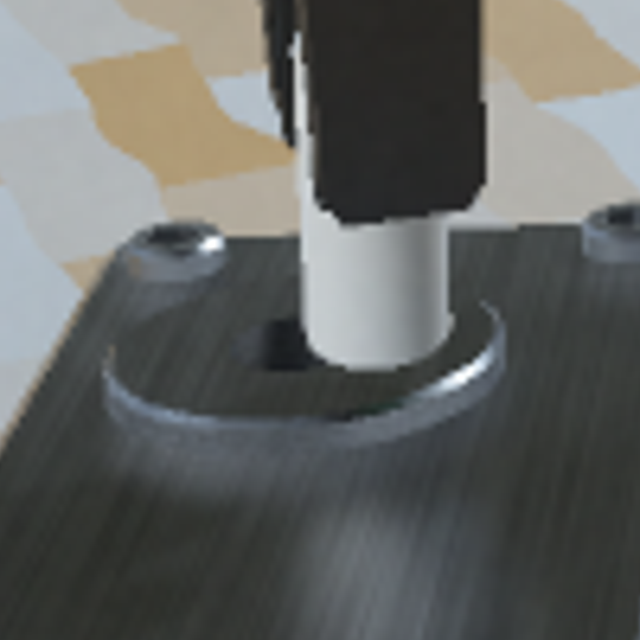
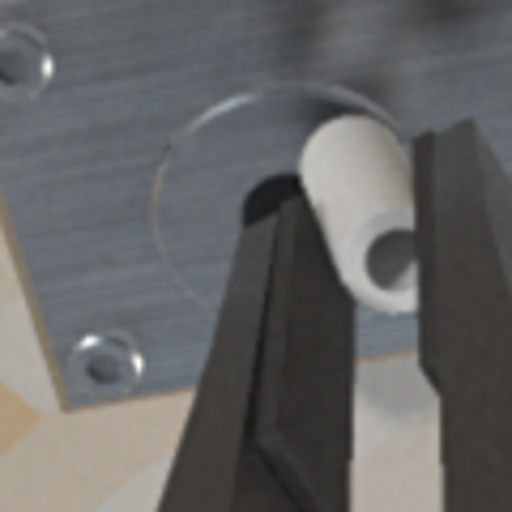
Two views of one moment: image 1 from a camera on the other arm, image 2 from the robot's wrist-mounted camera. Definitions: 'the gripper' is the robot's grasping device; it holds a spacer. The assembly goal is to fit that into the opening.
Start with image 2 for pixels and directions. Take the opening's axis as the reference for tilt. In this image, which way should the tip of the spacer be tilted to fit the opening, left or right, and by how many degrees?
Right, 10 degrees

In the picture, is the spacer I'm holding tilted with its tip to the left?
Yes

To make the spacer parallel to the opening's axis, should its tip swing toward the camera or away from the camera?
toward

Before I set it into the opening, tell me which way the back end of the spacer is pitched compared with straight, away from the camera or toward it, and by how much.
Toward the camera by 7°

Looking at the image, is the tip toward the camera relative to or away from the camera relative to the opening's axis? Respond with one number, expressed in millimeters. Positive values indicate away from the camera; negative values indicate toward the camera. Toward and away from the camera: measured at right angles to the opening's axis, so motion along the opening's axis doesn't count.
-6.2

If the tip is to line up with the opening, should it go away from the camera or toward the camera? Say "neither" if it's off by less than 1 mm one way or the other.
away

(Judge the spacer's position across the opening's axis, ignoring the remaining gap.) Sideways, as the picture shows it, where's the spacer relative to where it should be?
Too far right

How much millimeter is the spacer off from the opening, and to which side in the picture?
4.1 mm to the right

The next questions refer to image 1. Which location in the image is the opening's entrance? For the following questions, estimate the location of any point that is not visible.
(304, 341)

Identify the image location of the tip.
(378, 328)

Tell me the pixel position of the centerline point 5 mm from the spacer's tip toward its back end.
(374, 244)

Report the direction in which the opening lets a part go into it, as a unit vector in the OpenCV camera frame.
[0.05, 0.98, 0.20]

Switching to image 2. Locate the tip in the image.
(351, 164)

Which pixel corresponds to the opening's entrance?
(292, 218)

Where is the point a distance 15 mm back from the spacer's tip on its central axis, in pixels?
(392, 248)

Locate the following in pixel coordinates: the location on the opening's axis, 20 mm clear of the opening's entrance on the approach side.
(277, 371)

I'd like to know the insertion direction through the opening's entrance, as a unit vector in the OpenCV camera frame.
[0.00, -0.39, 0.92]

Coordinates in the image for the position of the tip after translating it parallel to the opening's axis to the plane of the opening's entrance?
(352, 147)

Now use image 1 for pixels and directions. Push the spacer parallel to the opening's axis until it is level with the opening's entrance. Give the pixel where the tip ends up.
(382, 379)

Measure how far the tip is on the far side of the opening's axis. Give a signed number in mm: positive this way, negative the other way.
-6.4

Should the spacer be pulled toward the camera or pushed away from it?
pushed
